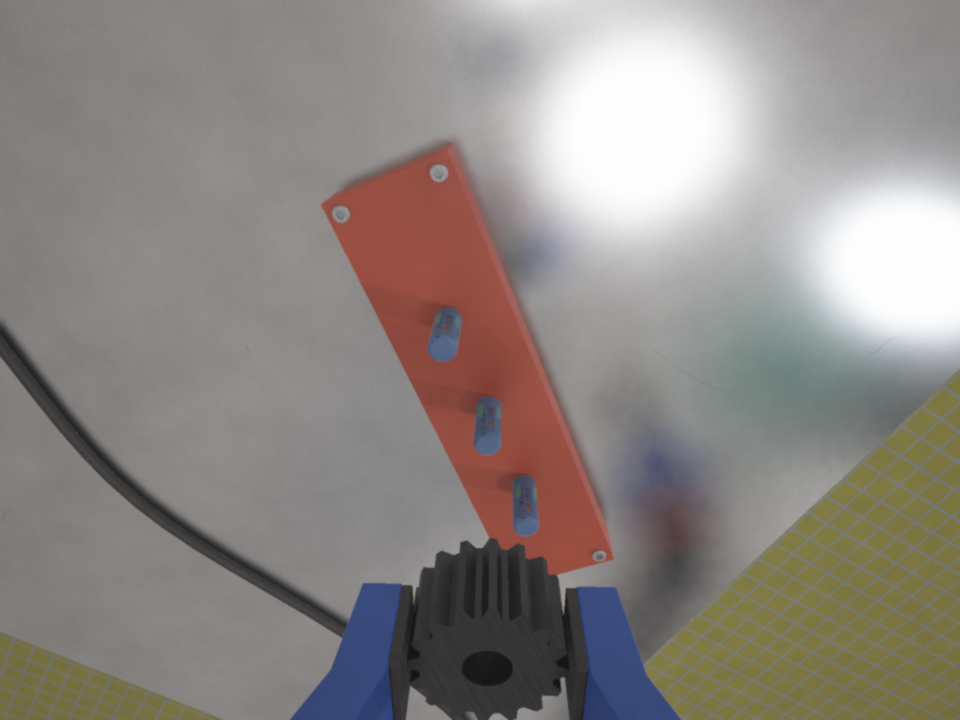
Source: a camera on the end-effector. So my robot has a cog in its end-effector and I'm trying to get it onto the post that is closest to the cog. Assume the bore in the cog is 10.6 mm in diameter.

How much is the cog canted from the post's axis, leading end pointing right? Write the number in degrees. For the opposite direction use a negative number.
-1

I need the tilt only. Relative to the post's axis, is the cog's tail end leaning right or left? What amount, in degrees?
1 deg right

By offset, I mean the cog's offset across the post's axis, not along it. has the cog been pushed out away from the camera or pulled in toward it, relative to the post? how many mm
pulled in toward the camera, 10.1 mm

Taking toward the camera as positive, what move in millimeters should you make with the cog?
-10.1 mm

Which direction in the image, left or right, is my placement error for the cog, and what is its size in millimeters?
Right, 2.2 mm

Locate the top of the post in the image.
(486, 445)

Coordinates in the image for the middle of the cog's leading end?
(488, 594)

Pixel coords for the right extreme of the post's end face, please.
(497, 445)

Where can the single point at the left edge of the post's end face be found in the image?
(476, 444)

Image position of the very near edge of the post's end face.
(487, 436)

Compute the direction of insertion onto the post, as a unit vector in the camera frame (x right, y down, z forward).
[0.04, -0.43, 0.90]

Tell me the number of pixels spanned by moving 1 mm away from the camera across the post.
2.4

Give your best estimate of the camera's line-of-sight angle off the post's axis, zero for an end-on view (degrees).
33

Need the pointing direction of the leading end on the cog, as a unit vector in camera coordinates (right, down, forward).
[0.02, -0.43, 0.90]

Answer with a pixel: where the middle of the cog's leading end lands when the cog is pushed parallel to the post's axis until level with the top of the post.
(494, 421)

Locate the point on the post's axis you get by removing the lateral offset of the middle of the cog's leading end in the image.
(477, 624)
